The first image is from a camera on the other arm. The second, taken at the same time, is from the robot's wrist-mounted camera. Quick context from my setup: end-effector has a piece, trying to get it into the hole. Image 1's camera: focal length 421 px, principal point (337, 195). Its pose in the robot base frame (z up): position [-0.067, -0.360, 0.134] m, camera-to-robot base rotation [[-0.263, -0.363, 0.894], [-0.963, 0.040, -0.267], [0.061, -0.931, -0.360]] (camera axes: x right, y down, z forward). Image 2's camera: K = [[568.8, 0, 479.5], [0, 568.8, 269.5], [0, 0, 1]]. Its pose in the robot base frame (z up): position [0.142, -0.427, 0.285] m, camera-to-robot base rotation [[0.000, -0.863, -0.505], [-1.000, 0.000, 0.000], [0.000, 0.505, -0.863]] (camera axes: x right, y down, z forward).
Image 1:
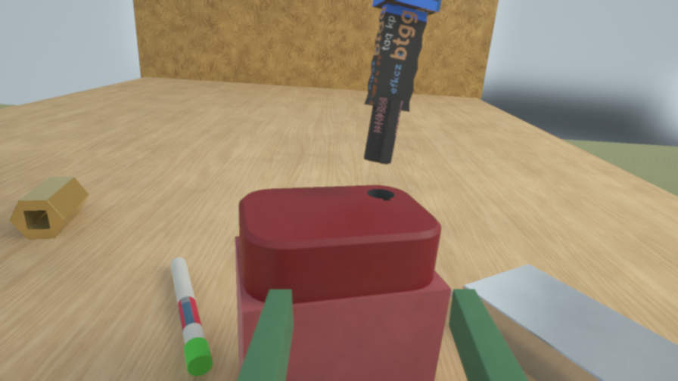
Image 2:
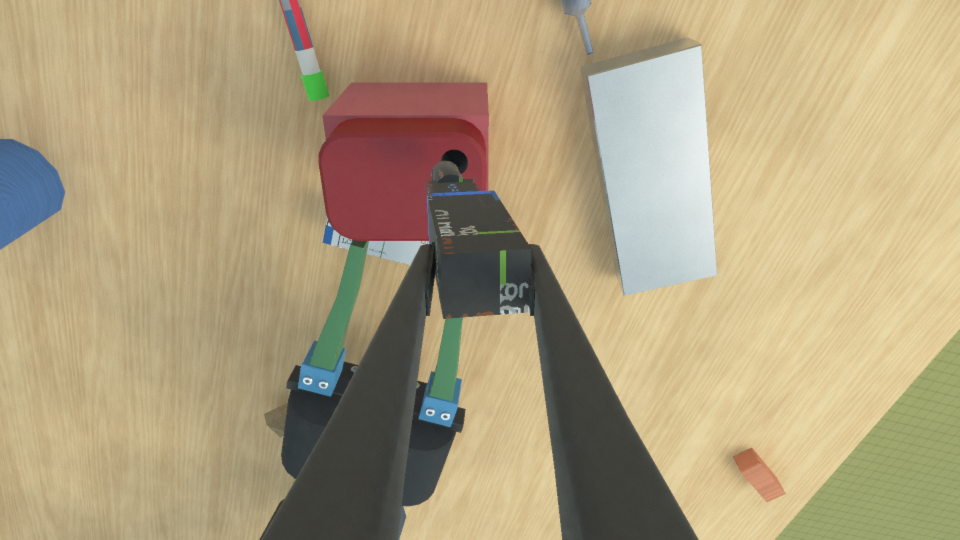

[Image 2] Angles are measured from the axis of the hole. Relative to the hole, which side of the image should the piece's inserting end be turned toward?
Right
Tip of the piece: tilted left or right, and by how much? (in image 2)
Left by 6.9°
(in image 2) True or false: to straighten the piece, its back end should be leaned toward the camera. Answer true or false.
false
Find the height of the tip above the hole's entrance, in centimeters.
1.3
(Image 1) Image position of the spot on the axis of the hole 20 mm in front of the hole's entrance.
(386, 141)
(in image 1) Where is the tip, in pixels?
(377, 161)
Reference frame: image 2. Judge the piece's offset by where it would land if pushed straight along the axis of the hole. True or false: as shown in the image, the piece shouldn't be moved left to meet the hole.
True
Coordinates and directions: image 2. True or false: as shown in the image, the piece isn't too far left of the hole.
False
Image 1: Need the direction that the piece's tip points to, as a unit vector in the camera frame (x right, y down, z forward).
[-0.16, 0.97, 0.20]
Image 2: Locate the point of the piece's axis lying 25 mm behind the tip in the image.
(451, 192)
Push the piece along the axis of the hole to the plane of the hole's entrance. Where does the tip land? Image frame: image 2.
(447, 162)
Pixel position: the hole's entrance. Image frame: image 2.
(454, 162)
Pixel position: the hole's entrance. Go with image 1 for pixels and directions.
(380, 193)
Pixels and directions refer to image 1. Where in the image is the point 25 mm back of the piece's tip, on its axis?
(390, 90)
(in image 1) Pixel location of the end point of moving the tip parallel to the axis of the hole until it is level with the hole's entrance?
(373, 193)
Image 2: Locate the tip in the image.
(445, 174)
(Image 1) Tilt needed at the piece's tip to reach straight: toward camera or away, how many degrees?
Away, 10.3°
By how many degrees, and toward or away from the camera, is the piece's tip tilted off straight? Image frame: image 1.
10.3 degrees, toward the camera.
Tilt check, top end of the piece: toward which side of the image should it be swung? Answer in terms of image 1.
Left
